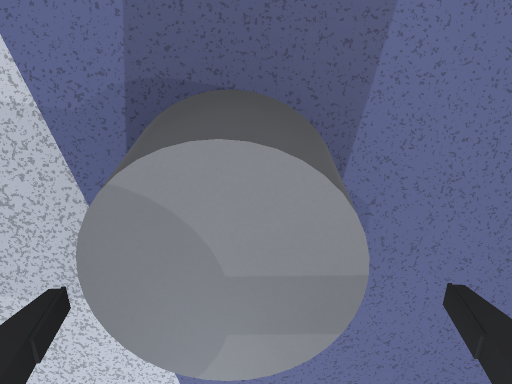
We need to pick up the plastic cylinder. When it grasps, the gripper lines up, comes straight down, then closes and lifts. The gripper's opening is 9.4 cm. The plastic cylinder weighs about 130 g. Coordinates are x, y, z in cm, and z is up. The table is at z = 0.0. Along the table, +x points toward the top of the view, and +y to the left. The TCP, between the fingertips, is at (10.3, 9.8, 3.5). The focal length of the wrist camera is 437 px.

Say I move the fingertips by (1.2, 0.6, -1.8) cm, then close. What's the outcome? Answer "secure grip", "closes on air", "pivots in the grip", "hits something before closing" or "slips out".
secure grip
